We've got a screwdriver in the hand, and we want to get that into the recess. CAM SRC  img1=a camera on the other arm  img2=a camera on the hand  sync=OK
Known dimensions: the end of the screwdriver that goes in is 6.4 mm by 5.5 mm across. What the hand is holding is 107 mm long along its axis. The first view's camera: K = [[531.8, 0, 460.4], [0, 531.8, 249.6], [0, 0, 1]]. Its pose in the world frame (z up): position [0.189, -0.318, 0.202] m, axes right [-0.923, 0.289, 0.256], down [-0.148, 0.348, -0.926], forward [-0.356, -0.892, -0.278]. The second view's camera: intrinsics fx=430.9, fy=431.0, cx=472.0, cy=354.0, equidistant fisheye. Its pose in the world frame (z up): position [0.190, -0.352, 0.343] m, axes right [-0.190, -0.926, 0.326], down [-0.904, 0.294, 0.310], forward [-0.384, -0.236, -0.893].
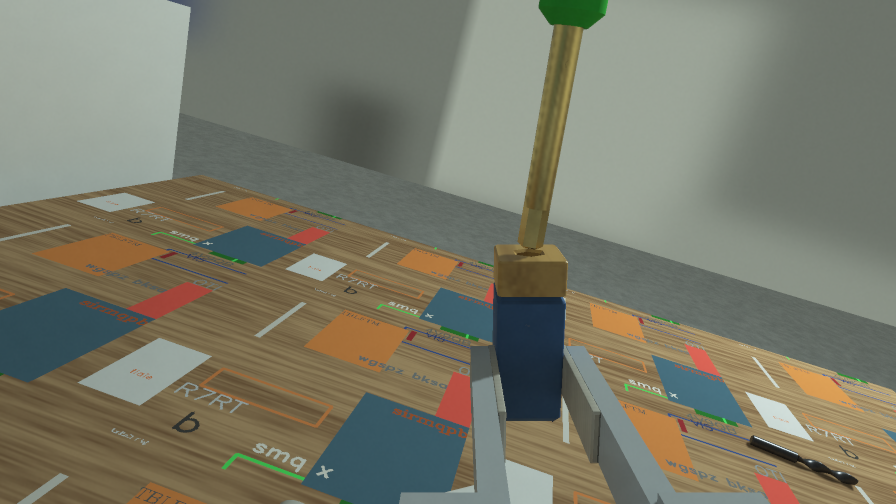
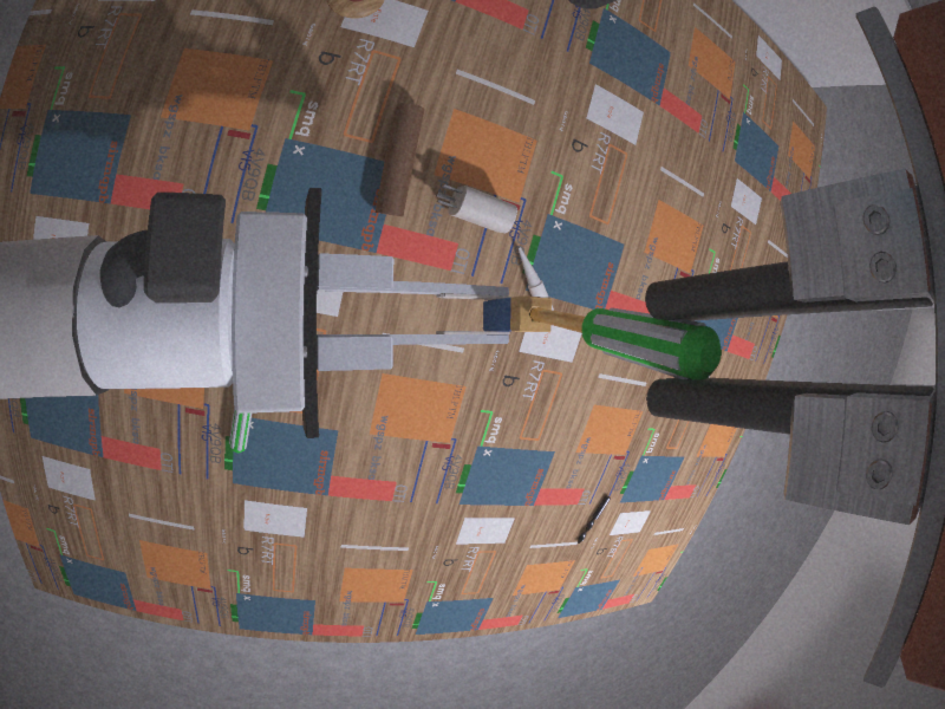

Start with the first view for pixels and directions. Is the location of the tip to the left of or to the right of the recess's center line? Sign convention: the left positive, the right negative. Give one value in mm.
-0.2
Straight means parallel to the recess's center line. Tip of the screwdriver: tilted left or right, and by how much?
Left by 8°
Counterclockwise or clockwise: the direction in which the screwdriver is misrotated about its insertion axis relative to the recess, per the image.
counterclockwise
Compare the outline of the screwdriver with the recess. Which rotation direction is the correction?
Clockwise
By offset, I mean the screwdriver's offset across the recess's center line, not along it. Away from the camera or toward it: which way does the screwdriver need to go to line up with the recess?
away
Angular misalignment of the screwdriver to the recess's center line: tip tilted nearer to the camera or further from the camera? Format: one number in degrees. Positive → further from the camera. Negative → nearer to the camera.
5
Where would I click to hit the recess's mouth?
(529,252)
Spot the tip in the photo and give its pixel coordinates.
(529,245)
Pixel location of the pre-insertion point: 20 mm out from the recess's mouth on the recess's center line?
(531,172)
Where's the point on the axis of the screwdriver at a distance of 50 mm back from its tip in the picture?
(568,28)
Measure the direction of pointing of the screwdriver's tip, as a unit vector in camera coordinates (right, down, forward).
[-0.12, 0.93, 0.34]
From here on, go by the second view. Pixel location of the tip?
(535,314)
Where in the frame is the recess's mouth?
(536,314)
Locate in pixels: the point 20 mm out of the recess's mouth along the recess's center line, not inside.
(559,313)
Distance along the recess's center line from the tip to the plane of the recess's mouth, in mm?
2.2 mm
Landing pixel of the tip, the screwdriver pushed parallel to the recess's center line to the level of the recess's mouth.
(533,314)
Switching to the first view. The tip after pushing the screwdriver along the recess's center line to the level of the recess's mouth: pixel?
(529,253)
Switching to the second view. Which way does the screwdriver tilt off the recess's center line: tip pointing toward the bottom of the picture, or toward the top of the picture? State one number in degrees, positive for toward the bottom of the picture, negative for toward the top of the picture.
-7
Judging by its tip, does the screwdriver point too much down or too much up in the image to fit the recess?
up
